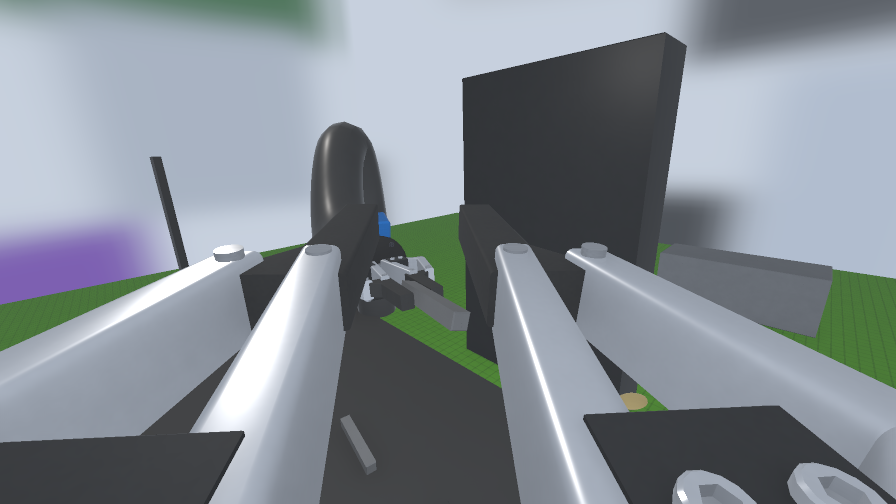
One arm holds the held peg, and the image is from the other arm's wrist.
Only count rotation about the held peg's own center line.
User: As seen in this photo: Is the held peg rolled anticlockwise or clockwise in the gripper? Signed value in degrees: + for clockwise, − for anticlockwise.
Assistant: +16

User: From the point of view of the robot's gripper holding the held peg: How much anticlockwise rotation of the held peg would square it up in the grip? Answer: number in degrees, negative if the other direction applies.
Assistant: -16
